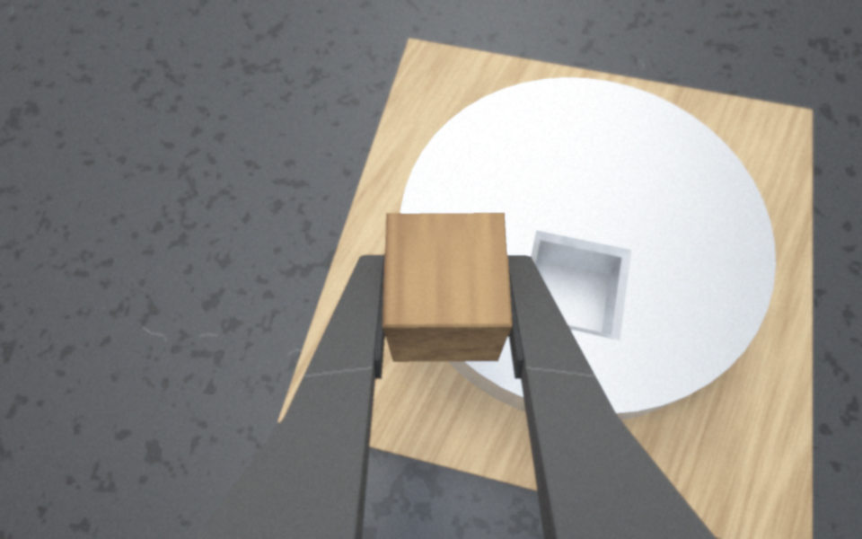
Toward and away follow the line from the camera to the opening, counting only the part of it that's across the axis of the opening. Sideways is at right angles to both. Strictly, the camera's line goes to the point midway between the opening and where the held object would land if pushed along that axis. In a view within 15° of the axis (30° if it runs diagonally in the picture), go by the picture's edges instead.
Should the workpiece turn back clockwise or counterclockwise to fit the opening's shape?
clockwise

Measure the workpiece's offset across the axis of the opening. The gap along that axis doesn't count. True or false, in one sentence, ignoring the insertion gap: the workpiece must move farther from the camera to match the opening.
True, it must move farther from the camera.

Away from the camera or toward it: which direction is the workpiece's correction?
Away from the camera.

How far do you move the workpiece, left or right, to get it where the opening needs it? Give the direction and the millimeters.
28.3 mm right

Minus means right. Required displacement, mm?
-28.3 mm

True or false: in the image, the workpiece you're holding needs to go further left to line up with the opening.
False
